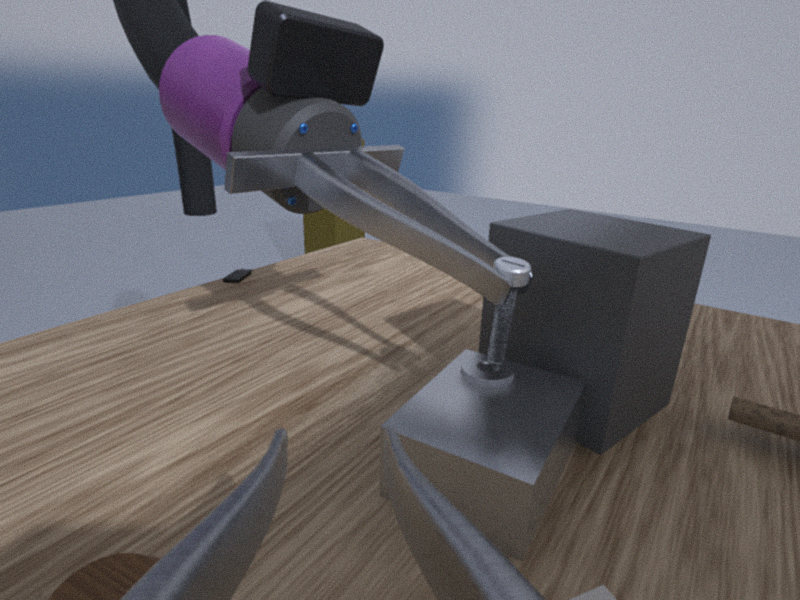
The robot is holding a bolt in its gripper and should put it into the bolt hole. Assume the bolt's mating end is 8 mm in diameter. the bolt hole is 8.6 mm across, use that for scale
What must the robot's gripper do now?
Swing the bolt's upper end 4° left and 6° away from the camera, pivoting on its tip. Move the bolt 3.0 mm left and 6.6 mm towards the camera. Then slide it straight in.
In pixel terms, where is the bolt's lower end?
(495, 359)
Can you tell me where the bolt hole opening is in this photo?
(487, 366)
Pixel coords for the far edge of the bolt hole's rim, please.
(488, 362)
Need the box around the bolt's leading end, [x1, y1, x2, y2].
[486, 354, 503, 364]
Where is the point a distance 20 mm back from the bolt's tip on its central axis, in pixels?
(502, 321)
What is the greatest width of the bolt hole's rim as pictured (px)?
19
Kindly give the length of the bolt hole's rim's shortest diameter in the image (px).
9
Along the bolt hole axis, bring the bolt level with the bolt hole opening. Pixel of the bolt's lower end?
(495, 360)
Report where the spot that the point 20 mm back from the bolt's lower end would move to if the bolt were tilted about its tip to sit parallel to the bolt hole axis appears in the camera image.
(499, 319)
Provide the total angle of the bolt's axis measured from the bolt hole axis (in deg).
7
